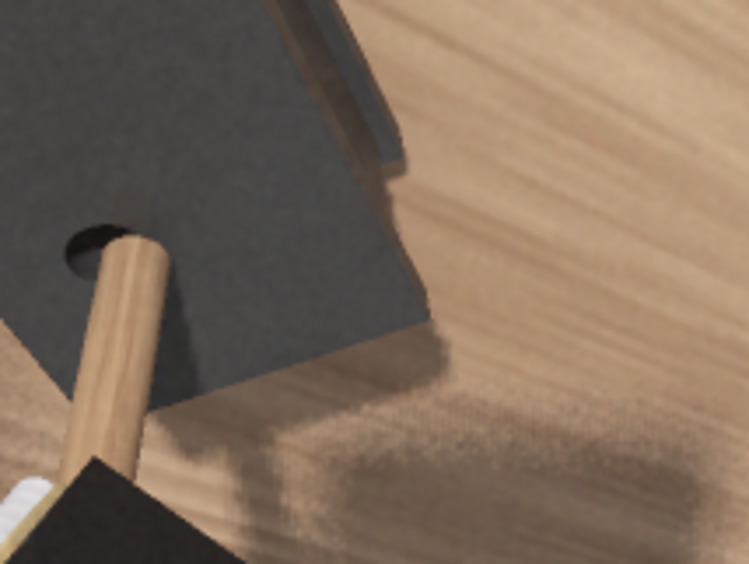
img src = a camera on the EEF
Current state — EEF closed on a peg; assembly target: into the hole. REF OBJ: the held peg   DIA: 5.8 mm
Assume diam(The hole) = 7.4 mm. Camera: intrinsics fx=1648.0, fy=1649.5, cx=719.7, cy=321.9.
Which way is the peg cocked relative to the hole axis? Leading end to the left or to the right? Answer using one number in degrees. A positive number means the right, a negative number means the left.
+7
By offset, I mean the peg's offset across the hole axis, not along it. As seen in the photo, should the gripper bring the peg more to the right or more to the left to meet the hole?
It should bring it more to the left.
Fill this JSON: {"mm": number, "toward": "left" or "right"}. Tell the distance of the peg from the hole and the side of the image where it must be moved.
{"mm": 2.4, "toward": "left"}
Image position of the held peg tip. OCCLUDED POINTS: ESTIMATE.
[137, 256]
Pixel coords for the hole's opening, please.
[108, 255]
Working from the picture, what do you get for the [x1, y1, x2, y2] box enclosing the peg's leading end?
[108, 236, 165, 276]
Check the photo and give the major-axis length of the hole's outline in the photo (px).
87
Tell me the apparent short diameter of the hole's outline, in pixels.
60
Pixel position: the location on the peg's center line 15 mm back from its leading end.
[114, 381]
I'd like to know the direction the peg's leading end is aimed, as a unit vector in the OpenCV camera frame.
[-0.11, -0.72, 0.68]
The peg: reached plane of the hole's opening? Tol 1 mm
Yes
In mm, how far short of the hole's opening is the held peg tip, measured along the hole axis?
0.4 mm
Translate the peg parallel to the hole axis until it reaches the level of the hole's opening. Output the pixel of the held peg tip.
[137, 253]
